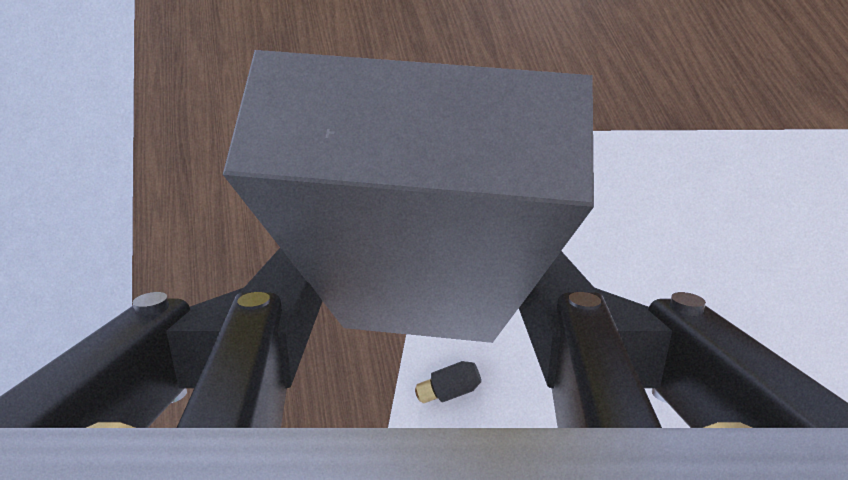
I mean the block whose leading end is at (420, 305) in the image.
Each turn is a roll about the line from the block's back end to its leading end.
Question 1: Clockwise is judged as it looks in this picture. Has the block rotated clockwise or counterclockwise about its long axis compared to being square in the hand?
Clockwise

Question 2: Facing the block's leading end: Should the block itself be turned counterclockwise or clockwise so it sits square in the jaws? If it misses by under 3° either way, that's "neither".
Clockwise

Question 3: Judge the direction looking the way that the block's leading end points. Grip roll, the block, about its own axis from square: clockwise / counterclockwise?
Clockwise
